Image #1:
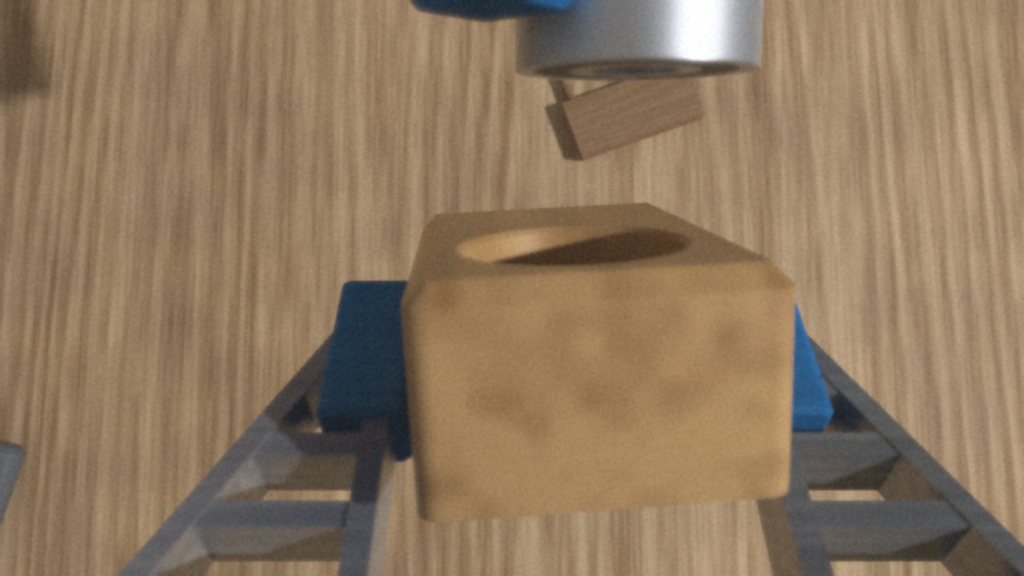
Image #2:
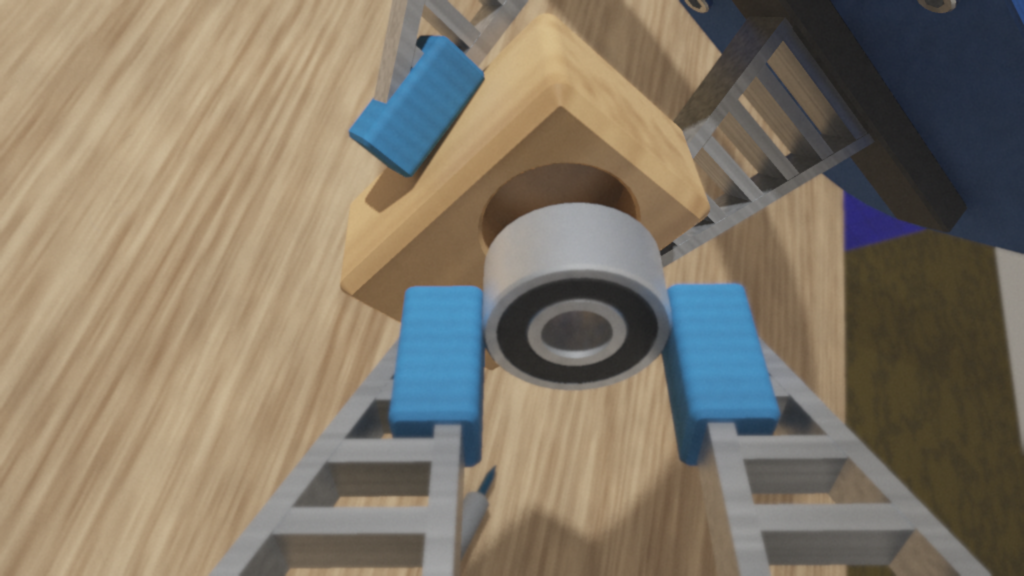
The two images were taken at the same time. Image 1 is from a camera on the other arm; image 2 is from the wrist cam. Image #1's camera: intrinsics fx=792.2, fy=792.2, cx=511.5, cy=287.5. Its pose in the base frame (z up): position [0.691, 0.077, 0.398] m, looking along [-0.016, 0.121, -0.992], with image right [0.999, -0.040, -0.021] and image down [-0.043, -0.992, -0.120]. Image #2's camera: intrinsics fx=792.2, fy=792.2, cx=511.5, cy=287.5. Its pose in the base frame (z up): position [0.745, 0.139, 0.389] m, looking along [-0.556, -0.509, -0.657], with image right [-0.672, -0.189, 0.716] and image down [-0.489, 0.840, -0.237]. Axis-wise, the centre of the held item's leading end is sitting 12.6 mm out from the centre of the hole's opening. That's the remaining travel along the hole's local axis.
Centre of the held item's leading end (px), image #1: x=634, y=70
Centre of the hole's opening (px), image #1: x=573, y=243
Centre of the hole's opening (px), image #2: x=559, y=228
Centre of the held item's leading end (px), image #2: x=572, y=271
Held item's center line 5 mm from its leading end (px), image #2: x=575, y=309
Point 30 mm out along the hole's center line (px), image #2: x=595, y=460
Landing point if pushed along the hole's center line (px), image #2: x=558, y=188
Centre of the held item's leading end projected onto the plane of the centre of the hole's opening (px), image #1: x=636, y=248

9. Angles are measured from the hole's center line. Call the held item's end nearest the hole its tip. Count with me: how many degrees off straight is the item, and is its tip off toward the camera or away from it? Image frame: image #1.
3 degrees, toward the camera.

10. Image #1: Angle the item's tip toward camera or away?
away

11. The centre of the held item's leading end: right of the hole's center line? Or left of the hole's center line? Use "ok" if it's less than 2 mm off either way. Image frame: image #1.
Right

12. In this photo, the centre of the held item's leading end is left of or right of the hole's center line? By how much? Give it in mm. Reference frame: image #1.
Right, 4.8 mm

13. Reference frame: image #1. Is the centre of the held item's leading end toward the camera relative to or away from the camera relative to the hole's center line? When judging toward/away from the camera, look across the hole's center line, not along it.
Toward
